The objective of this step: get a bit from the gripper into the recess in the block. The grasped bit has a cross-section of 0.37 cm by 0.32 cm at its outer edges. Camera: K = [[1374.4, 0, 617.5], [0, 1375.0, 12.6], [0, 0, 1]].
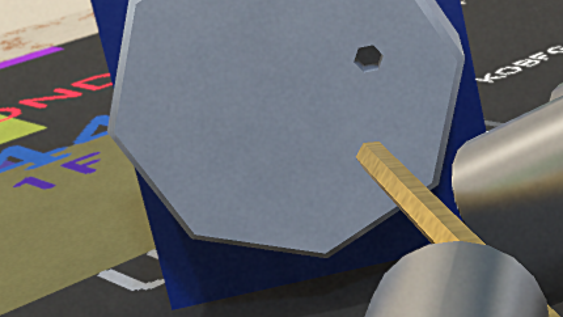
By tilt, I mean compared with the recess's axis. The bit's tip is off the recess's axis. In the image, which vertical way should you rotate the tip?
Up

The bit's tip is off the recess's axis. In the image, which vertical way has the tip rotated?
Down

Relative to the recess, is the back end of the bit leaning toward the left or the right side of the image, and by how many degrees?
Toward the right side, 13 degrees

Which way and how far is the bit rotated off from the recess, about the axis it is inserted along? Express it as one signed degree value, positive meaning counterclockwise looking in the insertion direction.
-11°

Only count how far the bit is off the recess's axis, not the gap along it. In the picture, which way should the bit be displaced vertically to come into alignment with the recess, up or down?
Up

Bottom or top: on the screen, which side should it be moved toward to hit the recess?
top

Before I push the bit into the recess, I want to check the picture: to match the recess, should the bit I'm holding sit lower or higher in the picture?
higher
